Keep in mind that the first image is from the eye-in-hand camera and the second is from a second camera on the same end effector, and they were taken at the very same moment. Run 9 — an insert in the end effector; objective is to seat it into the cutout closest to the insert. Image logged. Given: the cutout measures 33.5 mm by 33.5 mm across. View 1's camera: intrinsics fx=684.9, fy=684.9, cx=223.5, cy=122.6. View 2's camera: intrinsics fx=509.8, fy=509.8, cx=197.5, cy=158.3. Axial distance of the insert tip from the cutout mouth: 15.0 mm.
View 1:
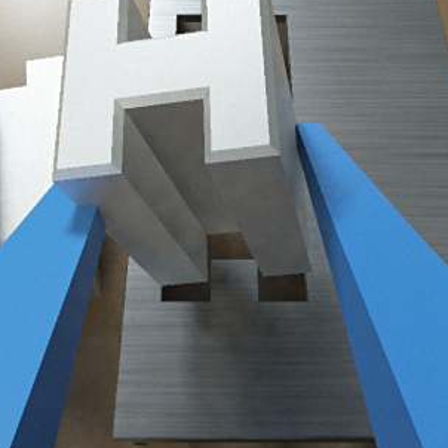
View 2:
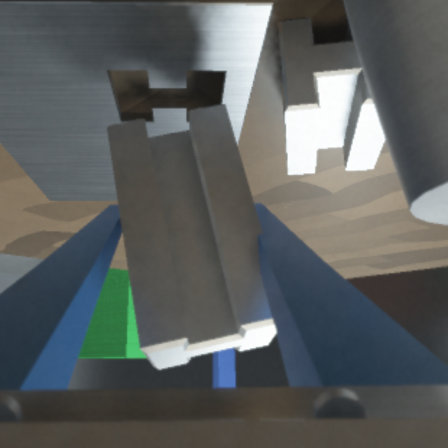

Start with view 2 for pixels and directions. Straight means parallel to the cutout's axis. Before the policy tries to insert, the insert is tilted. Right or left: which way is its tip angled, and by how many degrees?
Left, 11 degrees
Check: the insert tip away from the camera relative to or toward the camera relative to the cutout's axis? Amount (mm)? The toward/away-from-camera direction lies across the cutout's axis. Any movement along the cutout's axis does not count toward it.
Toward, 1 mm
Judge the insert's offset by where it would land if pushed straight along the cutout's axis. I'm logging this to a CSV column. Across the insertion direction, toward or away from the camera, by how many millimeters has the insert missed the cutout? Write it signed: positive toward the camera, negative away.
1
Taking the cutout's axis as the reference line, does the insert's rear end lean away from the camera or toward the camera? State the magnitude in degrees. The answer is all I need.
Toward, 8°
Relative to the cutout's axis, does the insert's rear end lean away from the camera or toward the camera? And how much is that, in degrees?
Toward, 8°
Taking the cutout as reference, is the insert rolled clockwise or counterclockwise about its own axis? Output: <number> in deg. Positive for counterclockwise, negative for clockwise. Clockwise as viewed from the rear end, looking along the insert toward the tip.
1
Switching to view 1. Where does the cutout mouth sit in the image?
[233, 234]
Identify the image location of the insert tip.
[233, 208]
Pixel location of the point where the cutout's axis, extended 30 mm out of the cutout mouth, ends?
[236, 168]
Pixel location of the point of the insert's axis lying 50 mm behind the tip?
[177, 96]
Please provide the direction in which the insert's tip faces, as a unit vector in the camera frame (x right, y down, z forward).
[0.19, 0.46, 0.87]
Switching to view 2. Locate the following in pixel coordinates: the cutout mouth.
[168, 98]
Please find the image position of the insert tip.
[169, 141]
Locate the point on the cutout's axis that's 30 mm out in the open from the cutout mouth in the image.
[167, 191]
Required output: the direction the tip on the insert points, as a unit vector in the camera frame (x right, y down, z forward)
[-0.21, -0.86, 0.47]
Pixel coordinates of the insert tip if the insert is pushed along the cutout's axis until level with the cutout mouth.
[170, 97]
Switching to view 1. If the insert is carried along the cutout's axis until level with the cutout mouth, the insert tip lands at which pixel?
[231, 238]
